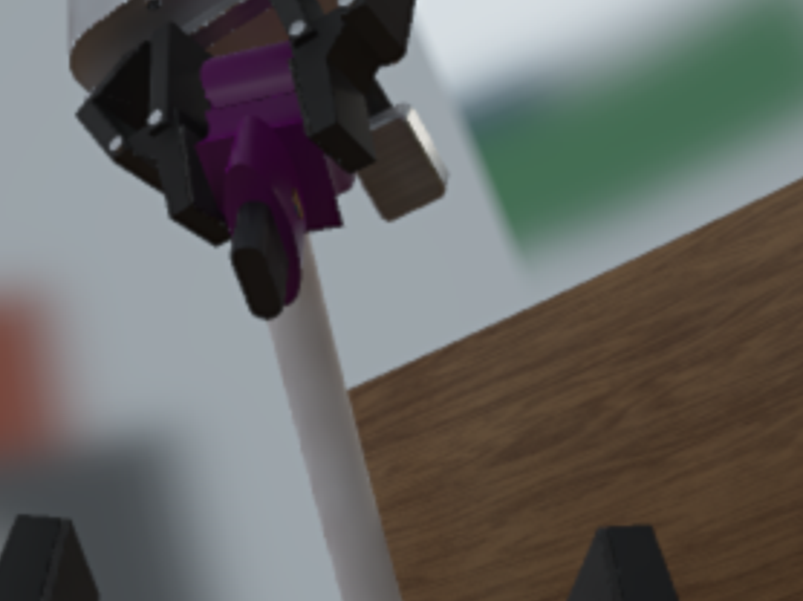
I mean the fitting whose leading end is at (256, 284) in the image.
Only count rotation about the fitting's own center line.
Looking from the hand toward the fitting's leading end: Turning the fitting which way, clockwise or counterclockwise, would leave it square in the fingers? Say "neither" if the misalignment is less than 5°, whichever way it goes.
Clockwise
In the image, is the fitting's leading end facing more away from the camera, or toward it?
Toward
